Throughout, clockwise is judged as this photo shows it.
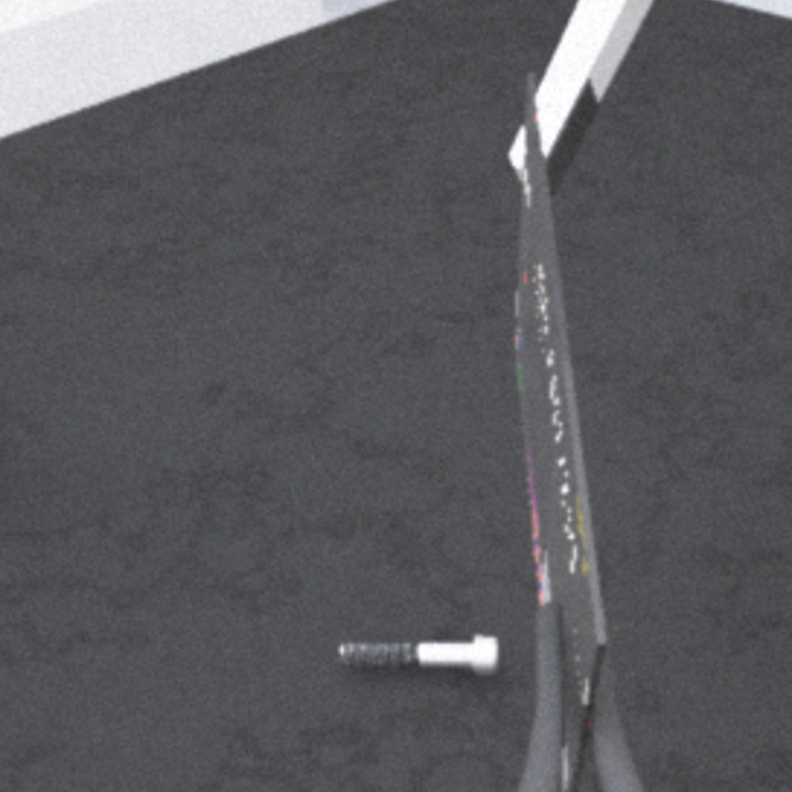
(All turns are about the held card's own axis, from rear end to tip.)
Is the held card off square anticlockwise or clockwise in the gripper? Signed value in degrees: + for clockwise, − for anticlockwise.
+2
